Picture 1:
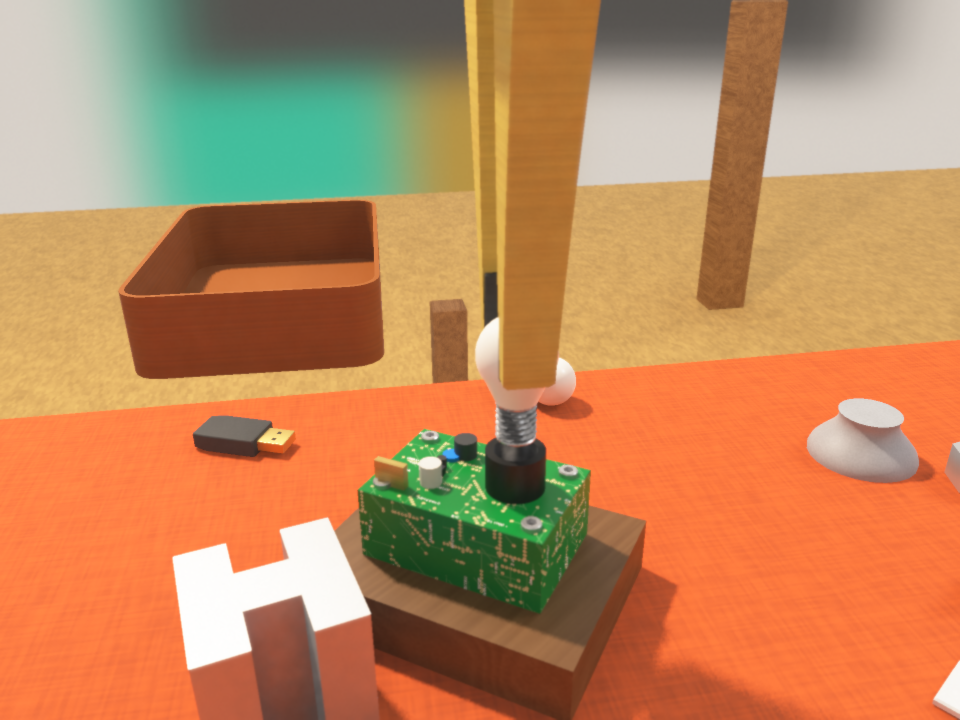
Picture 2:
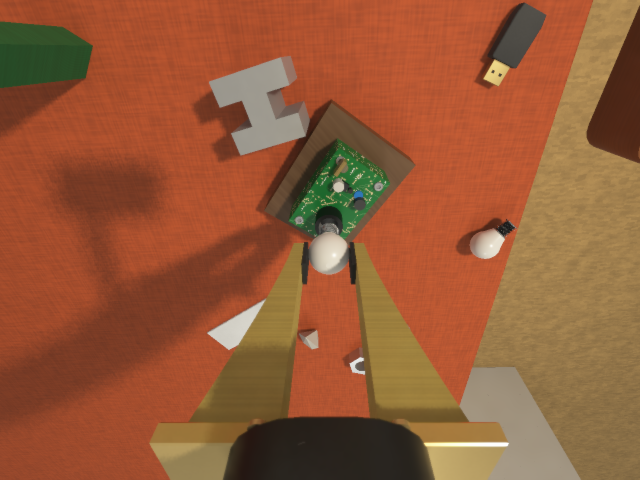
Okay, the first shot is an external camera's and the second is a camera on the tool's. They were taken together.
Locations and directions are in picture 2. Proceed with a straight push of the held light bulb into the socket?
Yes. It's lined up and straight, so slide it straight in.
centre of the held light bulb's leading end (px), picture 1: (515,436)
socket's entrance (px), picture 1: (515,449)
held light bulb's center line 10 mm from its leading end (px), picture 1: (516,406)
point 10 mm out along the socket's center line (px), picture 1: (516,419)
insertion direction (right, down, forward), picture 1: [0.01, 0.91, 0.42]
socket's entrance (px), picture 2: (328,227)
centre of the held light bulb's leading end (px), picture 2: (328,230)
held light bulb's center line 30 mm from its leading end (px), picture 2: (328,257)
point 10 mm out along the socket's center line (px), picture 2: (328,235)
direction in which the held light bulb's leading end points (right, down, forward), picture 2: [0.00, -0.53, 0.85]
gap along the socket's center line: 4.2 mm
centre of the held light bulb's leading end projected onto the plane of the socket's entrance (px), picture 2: (328,227)
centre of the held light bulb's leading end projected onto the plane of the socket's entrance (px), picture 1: (515,449)
